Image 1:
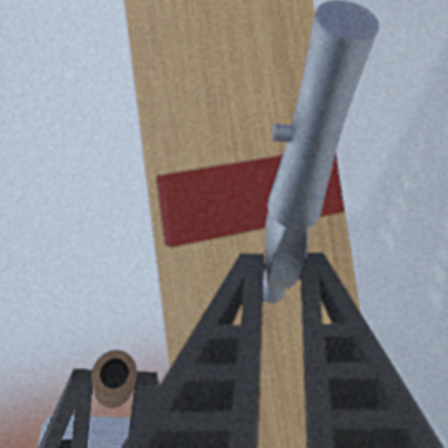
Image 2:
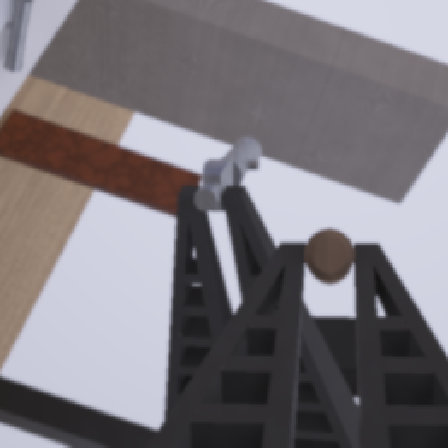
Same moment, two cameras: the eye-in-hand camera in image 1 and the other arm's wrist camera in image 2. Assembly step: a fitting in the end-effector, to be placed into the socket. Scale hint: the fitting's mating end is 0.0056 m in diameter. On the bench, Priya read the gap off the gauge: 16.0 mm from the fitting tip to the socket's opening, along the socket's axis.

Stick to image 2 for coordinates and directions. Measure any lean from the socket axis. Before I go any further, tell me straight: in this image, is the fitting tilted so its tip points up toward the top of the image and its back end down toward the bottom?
No

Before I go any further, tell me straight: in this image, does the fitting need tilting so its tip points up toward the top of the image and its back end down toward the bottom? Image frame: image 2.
Yes

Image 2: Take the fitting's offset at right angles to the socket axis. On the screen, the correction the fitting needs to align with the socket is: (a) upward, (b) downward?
(b) downward

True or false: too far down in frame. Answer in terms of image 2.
False

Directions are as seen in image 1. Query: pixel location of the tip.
[270, 292]

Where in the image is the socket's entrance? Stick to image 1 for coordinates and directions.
[114, 373]

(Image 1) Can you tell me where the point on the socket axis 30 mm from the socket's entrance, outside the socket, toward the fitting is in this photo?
[115, 350]

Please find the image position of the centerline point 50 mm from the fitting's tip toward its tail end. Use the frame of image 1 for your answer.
[319, 119]

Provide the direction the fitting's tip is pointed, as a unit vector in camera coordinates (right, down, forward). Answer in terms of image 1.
[-0.17, 0.77, 0.62]

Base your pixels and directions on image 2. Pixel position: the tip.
[205, 199]

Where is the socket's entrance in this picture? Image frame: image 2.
[330, 261]

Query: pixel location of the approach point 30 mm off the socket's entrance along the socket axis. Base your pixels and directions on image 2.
[330, 268]

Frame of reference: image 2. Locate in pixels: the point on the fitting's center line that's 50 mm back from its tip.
[237, 162]

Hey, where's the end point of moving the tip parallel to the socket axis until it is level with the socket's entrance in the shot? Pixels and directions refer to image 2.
[193, 190]

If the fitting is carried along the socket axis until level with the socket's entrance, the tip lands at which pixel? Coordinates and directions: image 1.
[257, 308]

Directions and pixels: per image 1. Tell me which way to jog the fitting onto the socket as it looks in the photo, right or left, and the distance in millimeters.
Left, 29.8 millimeters
